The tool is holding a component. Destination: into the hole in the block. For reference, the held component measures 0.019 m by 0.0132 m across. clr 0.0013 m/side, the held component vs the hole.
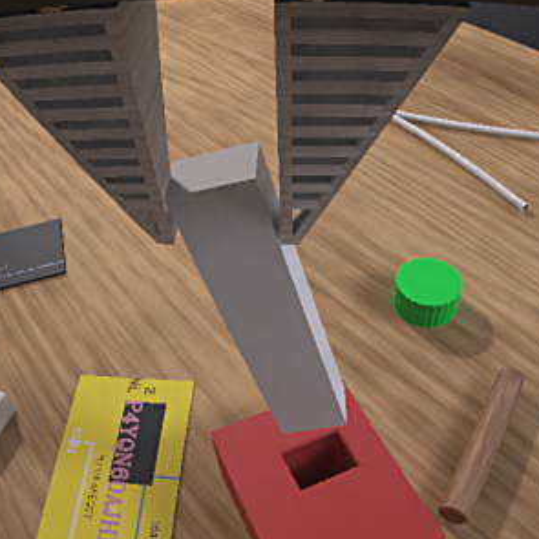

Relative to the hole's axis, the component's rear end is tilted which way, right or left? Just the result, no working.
left
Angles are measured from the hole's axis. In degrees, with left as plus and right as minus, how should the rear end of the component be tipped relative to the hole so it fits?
-13°
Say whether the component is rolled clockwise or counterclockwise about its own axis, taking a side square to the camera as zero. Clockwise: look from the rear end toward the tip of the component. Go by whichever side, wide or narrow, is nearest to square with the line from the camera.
clockwise
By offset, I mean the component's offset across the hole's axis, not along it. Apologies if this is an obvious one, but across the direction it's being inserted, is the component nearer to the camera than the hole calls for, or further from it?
nearer
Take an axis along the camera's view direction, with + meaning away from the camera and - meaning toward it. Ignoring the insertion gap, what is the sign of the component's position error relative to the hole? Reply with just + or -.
-
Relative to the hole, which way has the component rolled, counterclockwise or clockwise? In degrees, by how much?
25° clockwise
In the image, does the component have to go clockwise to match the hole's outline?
No.
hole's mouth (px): (319, 459)
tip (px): (314, 410)
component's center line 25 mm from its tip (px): (292, 361)
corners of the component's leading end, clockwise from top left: (283, 397), (344, 387), (346, 424), (282, 433)
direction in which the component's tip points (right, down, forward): [0.25, 0.76, 0.60]
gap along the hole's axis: 33.5 mm
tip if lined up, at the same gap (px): (320, 407)
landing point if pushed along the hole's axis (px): (313, 462)
